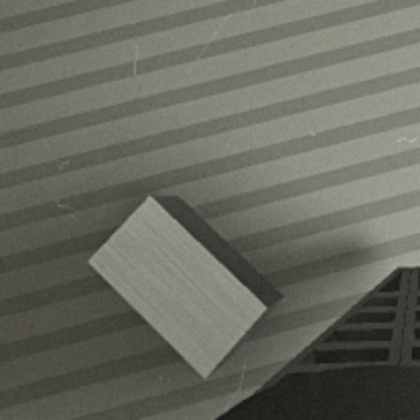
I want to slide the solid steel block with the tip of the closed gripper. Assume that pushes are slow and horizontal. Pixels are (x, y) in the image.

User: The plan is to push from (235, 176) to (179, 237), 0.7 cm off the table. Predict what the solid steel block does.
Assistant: It slides, and turns counterclockwise by about 30° (seen from above).
